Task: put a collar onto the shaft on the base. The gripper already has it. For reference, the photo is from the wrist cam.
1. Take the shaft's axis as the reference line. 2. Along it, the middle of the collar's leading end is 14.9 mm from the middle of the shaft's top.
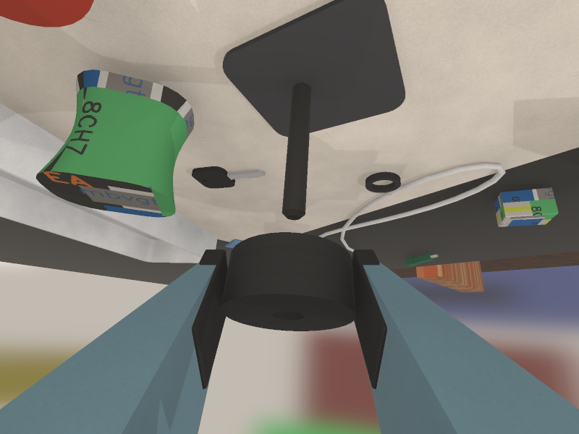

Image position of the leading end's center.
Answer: [290, 262]

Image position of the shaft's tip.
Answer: [293, 217]

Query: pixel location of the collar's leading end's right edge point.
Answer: [350, 265]

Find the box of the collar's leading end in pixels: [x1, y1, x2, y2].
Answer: [230, 231, 351, 283]

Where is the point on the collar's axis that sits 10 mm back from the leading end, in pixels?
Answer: [289, 290]

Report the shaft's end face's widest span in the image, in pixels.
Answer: 14

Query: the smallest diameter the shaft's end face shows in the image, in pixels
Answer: 5

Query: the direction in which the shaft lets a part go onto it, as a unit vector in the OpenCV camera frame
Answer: [0.07, -0.94, 0.35]

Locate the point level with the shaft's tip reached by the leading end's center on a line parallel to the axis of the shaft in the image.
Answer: [293, 220]

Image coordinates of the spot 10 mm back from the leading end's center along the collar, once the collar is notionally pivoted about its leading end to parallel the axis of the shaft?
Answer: [288, 292]

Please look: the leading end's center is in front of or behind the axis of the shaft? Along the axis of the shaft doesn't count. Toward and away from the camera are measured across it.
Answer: behind

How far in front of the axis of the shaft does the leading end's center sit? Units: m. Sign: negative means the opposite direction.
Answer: -0.003

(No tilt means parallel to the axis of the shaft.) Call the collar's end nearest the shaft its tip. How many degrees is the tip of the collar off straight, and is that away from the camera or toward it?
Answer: 13°, away from the camera

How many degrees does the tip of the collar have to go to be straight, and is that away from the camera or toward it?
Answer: 13°, toward the camera

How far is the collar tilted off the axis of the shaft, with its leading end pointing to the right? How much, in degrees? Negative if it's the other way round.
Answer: -1
